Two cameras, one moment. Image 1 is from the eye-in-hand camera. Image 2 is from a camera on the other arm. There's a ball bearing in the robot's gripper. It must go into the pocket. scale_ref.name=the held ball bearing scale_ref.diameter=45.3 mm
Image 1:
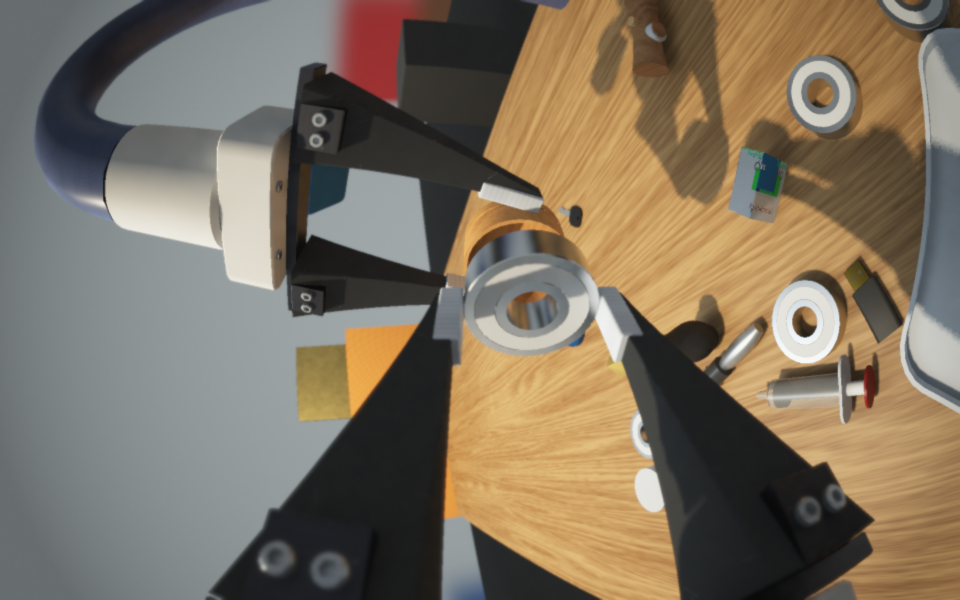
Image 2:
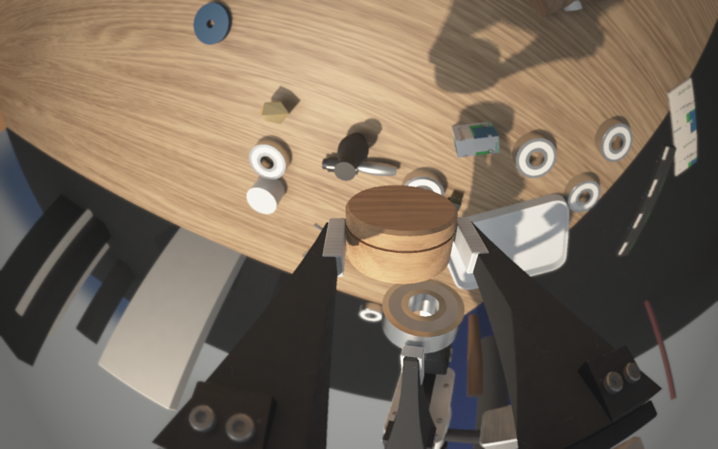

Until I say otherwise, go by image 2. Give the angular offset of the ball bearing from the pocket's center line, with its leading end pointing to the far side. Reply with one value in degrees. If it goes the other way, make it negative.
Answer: 0

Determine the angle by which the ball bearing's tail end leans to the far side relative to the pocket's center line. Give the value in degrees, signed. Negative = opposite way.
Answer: 0

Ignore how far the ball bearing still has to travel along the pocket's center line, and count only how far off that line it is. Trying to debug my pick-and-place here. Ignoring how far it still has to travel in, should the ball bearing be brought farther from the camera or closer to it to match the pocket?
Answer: Farther

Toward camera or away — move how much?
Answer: 1.6 mm away from the camera.

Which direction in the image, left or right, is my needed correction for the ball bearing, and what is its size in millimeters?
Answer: Left, 16.2 mm
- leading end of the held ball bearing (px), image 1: (528, 284)
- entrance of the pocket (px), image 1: (517, 267)
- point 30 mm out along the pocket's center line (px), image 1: (524, 312)
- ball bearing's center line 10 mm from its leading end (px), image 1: (531, 303)
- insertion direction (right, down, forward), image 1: [0.00, -0.66, 0.75]
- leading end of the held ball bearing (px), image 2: (423, 304)
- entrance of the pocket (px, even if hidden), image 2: (398, 249)
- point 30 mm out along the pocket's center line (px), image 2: (395, 295)
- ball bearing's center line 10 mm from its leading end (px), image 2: (421, 316)
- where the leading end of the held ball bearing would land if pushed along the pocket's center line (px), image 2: (432, 255)
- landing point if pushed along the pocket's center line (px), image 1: (520, 236)
